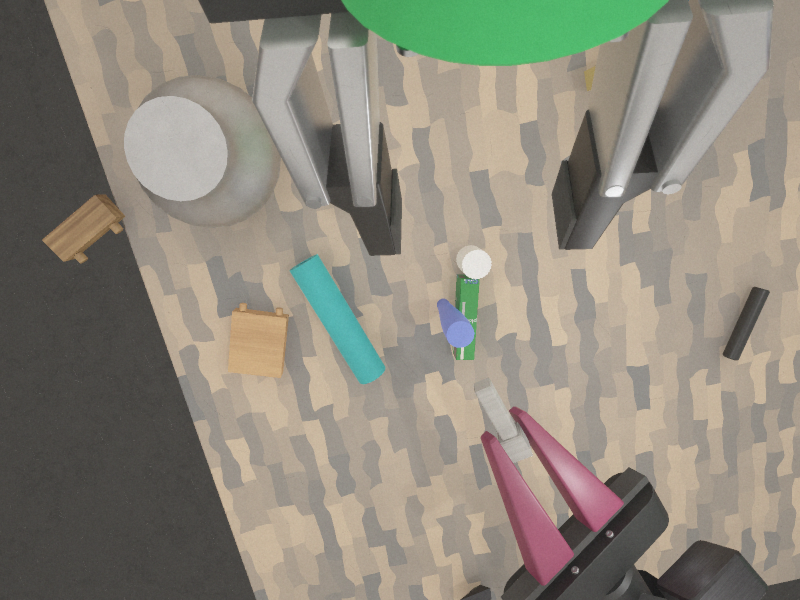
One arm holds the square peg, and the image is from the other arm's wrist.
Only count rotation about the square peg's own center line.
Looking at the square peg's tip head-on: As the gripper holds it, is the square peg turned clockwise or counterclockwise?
Clockwise
